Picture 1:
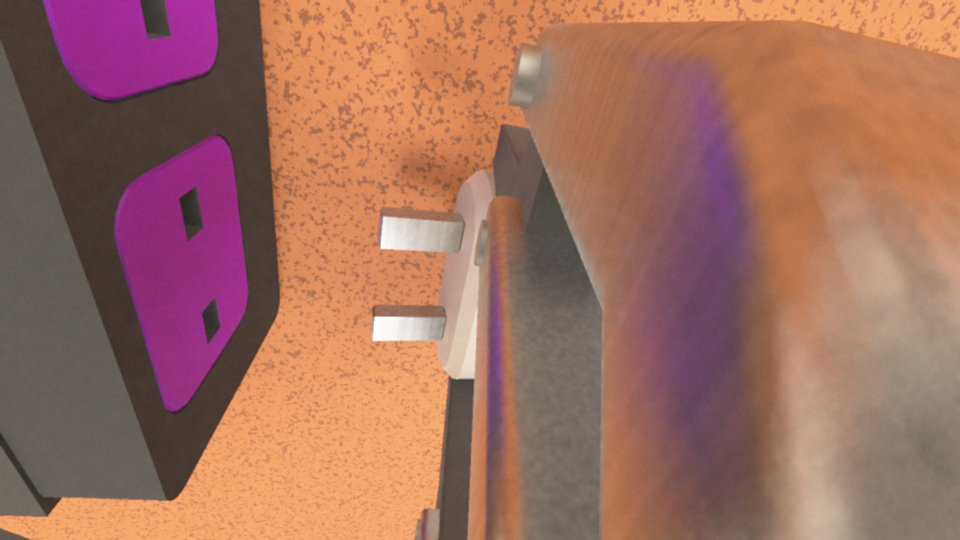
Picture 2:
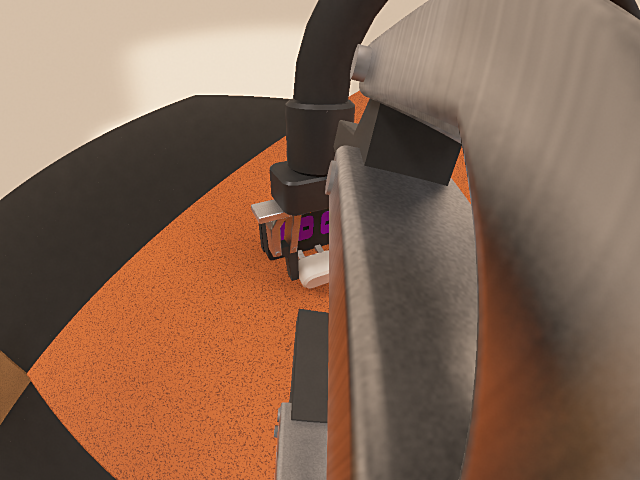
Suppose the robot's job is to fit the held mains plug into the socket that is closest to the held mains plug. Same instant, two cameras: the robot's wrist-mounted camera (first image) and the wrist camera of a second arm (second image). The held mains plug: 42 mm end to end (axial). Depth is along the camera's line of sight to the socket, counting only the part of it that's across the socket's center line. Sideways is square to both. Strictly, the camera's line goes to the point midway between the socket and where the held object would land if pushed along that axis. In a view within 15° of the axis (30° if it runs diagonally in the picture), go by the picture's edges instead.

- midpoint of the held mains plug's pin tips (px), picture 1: (374, 278)
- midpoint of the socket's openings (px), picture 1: (202, 271)
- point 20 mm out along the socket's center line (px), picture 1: (322, 285)
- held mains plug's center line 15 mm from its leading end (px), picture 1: (451, 281)
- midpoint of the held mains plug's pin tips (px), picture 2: (307, 248)
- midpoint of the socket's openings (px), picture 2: (296, 230)
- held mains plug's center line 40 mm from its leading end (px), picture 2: (324, 277)
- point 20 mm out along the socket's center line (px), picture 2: (304, 241)
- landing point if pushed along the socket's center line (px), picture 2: (297, 233)
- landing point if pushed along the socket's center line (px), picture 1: (212, 258)
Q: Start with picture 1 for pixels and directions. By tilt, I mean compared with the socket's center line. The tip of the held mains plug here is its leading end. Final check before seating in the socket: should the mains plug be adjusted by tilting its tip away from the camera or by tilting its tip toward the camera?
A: It should be adjusted by tilting its tip 7° away from the camera.
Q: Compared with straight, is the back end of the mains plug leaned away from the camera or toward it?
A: Away from the camera
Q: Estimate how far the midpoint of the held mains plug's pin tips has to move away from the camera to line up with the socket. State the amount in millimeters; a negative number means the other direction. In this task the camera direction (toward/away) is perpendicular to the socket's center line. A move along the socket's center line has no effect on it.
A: -3.1
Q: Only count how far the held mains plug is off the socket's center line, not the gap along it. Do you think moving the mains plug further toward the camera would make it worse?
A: No
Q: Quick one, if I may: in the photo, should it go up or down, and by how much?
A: Down, 2.4 mm
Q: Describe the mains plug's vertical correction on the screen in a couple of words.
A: Move it down
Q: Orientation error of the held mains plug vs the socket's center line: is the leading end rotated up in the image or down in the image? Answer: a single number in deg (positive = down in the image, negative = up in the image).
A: 5
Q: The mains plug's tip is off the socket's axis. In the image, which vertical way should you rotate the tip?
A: Up
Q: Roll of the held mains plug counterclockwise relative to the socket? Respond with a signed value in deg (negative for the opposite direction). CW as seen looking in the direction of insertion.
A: 0
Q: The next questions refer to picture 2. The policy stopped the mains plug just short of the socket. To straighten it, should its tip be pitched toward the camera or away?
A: Its tip should be pitched away from the camera.
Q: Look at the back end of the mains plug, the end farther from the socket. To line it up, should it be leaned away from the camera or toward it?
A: Toward it
